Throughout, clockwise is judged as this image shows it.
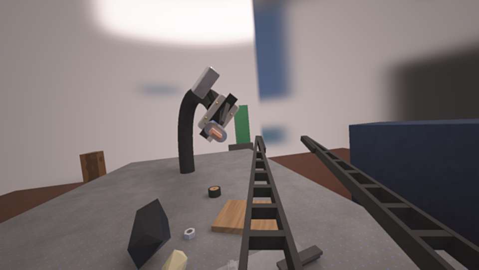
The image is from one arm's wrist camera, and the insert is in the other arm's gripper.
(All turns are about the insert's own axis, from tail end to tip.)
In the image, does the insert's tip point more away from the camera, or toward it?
toward
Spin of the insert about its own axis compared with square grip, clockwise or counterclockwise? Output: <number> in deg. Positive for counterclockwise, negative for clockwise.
-2
